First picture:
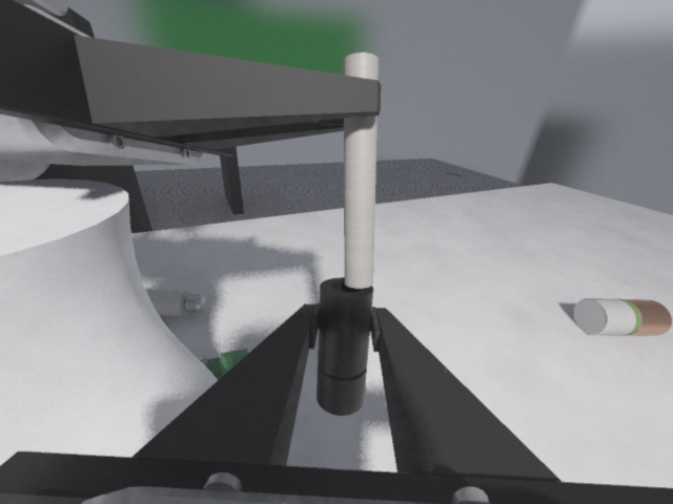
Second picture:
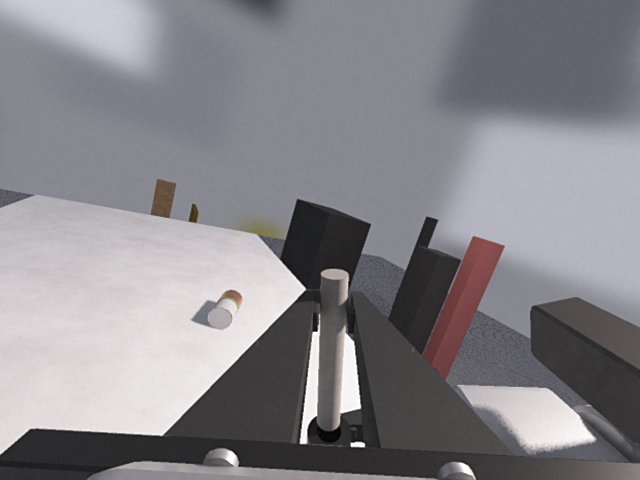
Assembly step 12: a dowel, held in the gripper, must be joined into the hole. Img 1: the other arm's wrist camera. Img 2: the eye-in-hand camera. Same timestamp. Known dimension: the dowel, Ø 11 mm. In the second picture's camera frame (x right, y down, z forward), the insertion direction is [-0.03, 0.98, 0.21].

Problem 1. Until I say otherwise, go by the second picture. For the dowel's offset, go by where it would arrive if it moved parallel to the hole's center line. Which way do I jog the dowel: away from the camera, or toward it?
toward
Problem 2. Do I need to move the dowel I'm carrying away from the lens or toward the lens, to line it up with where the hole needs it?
I need to move it toward the lens.
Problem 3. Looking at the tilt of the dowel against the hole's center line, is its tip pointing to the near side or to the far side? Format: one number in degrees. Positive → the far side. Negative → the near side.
3
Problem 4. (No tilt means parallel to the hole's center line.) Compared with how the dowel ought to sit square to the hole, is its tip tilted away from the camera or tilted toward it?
Away from the camera
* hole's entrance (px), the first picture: (346, 286)
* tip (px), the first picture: (358, 282)
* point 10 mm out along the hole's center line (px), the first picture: (348, 261)
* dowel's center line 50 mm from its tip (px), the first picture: (360, 142)
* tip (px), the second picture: (328, 419)
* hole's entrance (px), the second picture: (329, 431)
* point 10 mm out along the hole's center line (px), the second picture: (330, 413)
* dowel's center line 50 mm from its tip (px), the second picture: (332, 327)
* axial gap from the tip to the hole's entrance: 0.16 cm
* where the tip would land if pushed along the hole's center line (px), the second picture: (328, 422)
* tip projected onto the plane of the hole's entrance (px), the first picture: (358, 286)
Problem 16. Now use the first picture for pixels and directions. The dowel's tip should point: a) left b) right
a
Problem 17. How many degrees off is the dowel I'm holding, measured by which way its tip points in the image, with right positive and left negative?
3°
